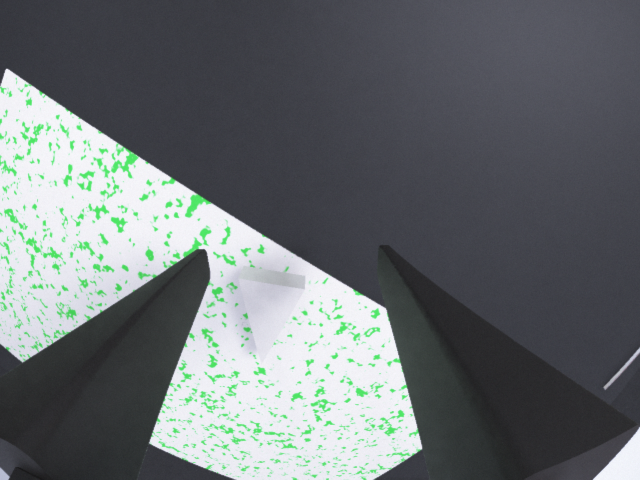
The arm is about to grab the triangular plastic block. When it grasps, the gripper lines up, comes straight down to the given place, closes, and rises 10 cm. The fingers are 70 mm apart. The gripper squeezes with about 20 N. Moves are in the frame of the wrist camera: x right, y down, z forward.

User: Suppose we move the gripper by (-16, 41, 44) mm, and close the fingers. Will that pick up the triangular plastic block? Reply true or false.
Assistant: false

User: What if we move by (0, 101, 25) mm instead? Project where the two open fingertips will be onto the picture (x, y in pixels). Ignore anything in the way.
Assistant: (236, 437) and (362, 437)

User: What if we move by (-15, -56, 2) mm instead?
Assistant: (183, 137) and (340, 128)
